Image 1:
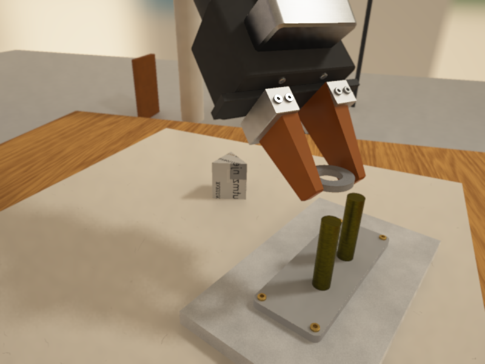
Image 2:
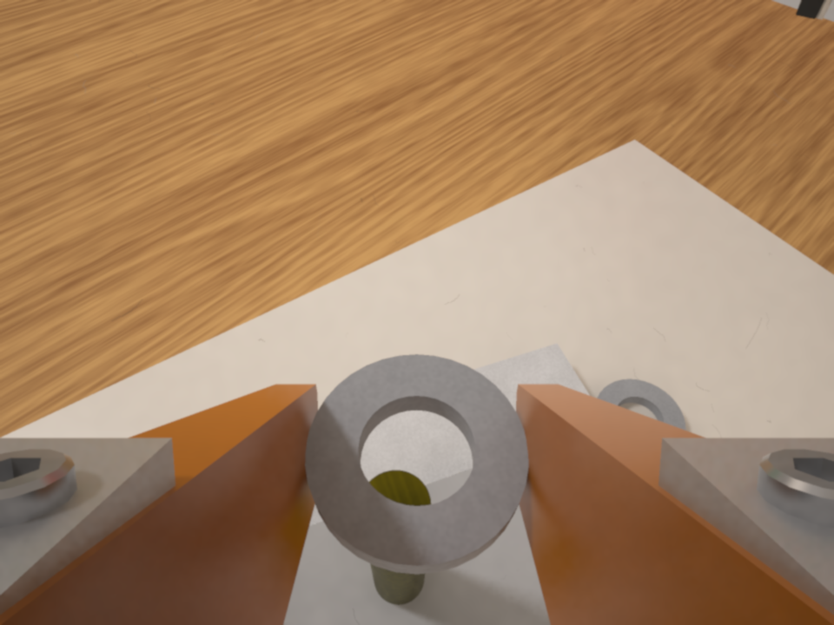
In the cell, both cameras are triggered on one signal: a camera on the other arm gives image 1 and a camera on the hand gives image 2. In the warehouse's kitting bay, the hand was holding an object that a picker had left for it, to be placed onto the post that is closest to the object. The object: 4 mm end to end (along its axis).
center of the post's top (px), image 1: [331, 220]
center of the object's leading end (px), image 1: [329, 181]
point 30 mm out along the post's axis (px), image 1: [337, 180]
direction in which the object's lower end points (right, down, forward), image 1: [-0.02, 0.89, 0.46]
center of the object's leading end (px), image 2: [416, 460]
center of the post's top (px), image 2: [395, 504]
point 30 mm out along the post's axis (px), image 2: [391, 432]
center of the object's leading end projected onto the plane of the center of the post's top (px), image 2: [414, 524]
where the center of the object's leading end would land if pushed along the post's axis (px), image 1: [323, 219]

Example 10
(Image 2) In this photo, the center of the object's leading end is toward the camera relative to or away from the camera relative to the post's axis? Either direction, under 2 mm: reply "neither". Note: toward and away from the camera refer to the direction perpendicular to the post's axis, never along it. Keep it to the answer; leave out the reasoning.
toward

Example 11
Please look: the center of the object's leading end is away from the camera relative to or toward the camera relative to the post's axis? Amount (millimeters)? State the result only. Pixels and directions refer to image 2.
toward, 3.8 mm
